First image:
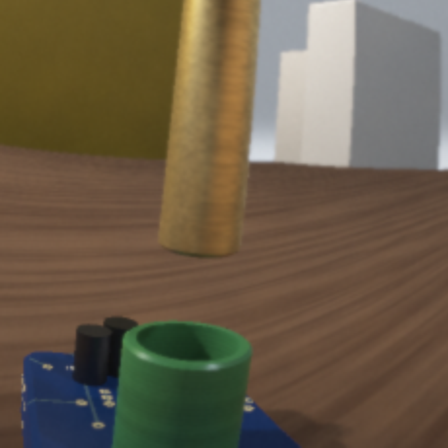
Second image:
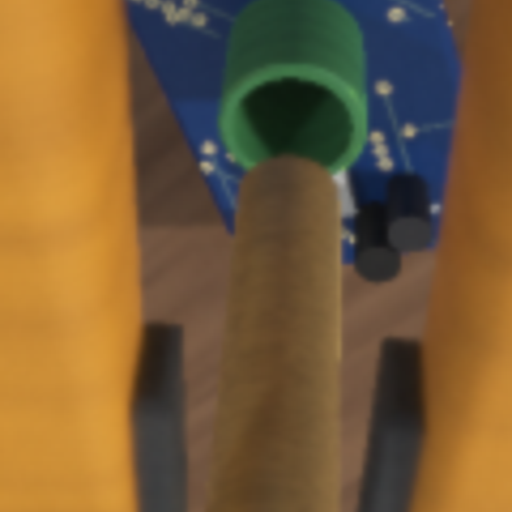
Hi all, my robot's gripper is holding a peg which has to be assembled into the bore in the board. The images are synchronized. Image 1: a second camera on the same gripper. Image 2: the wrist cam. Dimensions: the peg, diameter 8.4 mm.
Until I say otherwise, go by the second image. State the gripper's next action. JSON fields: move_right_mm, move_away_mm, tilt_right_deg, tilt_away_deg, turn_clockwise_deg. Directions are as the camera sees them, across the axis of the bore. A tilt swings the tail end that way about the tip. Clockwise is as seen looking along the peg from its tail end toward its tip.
{"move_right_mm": 0.0, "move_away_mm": 0.2, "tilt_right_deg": 0, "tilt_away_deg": 0, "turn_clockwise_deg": 0}
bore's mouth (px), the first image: [188, 341]
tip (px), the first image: [198, 249]
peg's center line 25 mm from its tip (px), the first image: [220, 20]
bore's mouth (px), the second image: [292, 127]
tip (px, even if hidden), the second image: [289, 193]
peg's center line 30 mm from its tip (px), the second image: [275, 454]
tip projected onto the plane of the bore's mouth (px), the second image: [292, 125]
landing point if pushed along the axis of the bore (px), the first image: [188, 341]
